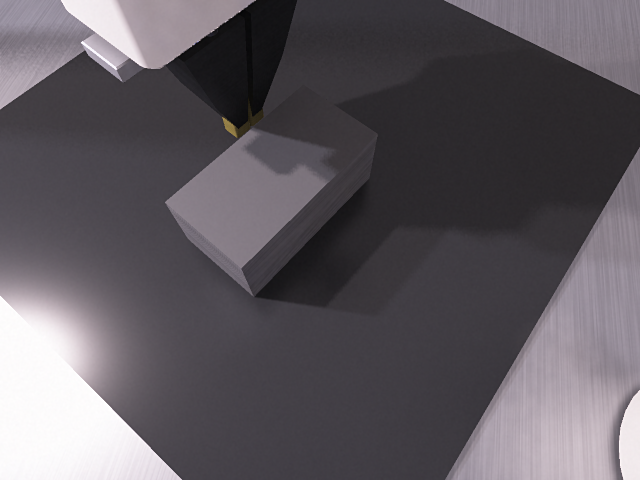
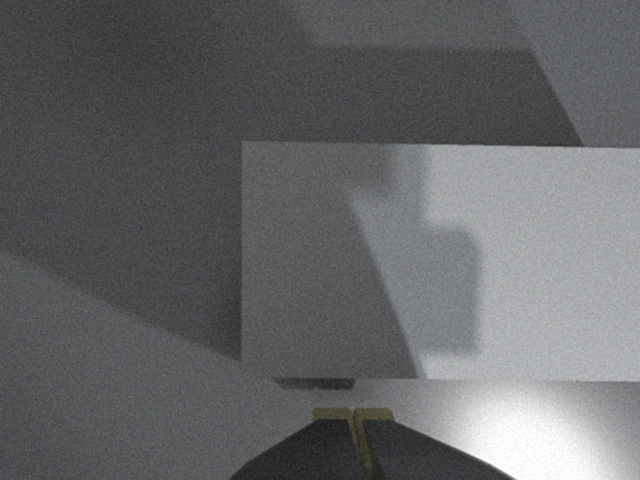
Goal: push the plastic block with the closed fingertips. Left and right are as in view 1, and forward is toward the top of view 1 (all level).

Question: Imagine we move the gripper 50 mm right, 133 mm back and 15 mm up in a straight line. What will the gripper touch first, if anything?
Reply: The plastic block
